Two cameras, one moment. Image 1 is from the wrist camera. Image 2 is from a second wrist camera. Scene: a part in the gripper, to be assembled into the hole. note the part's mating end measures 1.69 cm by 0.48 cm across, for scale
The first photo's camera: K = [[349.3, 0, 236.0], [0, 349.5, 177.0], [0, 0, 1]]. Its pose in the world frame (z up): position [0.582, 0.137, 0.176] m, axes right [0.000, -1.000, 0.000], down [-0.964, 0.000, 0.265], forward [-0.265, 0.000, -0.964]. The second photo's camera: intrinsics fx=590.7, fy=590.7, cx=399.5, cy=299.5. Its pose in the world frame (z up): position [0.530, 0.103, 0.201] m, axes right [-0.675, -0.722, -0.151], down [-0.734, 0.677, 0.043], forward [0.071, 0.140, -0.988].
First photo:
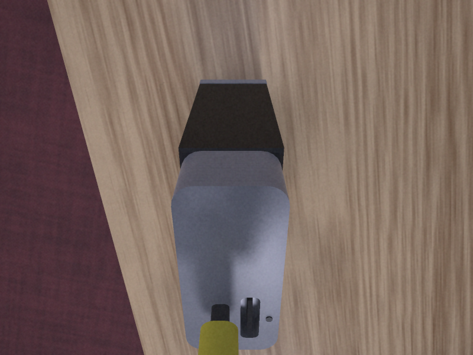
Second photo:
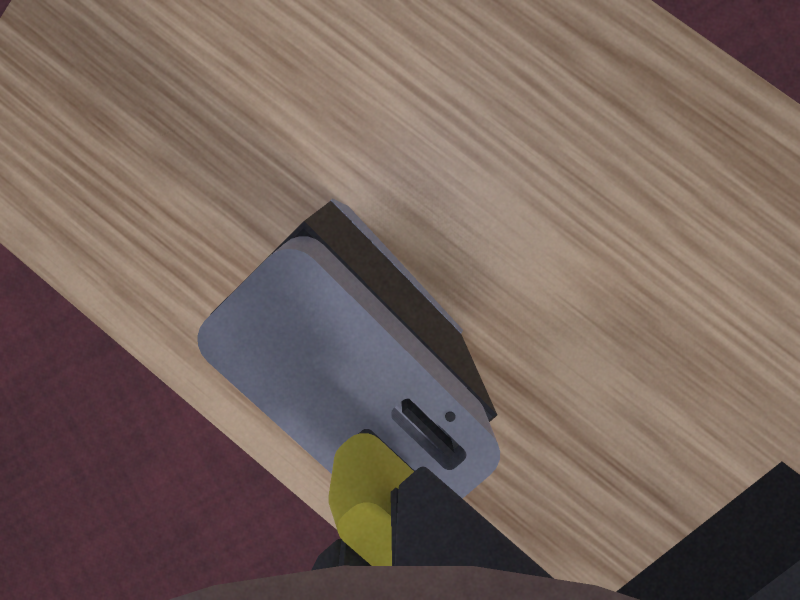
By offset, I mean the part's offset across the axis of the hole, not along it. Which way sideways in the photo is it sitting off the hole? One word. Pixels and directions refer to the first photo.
left
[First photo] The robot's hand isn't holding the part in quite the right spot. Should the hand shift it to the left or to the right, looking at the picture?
It should shift it to the right.
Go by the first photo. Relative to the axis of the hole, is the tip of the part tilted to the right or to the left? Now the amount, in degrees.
0°
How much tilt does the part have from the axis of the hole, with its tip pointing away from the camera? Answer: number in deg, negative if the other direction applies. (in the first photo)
-1
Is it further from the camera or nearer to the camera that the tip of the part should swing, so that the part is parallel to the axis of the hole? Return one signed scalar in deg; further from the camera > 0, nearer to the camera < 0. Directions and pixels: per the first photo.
1
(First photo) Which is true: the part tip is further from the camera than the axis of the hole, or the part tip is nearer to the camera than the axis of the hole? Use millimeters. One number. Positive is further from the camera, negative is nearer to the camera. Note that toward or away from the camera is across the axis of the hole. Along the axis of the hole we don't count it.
-2.7
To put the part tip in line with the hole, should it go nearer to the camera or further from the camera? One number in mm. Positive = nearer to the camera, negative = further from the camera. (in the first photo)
-2.7
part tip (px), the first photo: (221, 323)
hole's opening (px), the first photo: (249, 318)
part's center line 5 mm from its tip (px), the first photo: (220, 340)
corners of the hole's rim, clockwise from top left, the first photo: (240, 297), (260, 297), (258, 337), (240, 337)
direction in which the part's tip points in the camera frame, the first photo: [0.00, -0.51, 0.86]
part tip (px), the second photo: (389, 462)
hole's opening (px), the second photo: (429, 434)
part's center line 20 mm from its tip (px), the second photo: (391, 527)
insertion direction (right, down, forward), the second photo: [-0.03, -0.23, 0.97]
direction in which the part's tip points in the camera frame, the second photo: [-0.04, -0.24, 0.97]
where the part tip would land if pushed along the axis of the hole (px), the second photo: (388, 453)
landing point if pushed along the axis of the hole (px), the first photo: (221, 312)
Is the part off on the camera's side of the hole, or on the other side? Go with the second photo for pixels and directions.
the other side
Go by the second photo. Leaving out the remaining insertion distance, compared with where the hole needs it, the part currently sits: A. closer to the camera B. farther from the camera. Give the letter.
B
